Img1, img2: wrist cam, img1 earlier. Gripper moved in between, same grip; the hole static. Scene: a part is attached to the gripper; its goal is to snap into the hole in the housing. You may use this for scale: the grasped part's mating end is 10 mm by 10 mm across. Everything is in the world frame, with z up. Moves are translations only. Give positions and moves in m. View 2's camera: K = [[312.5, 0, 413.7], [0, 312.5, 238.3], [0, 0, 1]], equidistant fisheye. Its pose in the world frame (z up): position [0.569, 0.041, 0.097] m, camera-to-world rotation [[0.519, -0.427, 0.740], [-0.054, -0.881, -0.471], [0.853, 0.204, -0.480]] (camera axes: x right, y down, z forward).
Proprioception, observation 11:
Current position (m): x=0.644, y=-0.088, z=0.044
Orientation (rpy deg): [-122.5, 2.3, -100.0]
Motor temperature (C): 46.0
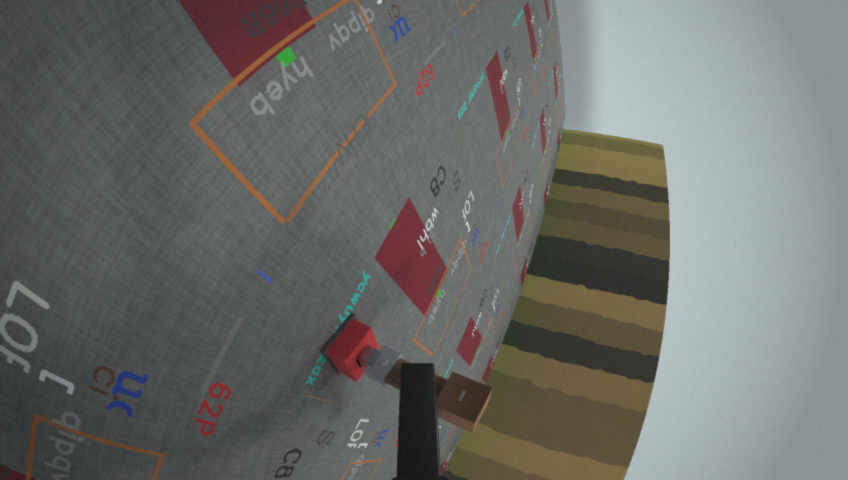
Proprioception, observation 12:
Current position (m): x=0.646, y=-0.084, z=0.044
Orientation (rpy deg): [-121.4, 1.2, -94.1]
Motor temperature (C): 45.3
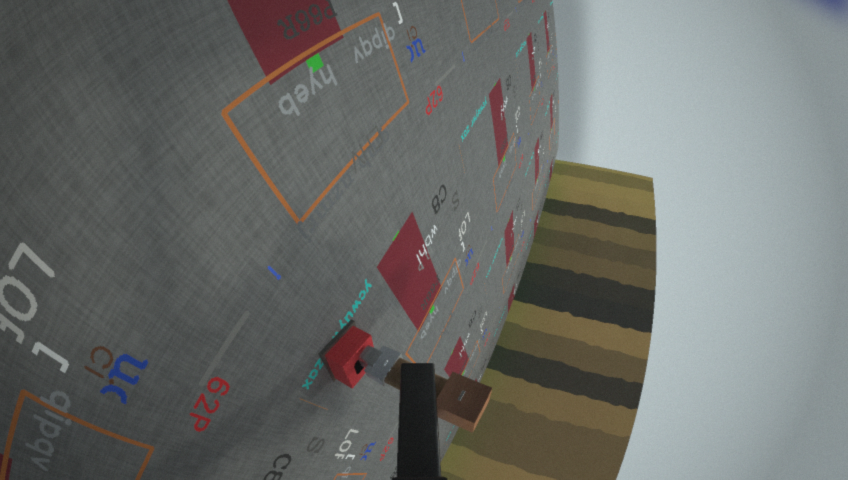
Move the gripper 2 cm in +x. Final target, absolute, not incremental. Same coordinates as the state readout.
x=0.666, y=-0.084, z=0.044
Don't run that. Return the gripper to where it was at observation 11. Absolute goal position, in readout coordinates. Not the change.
x=0.644, y=-0.088, z=0.044
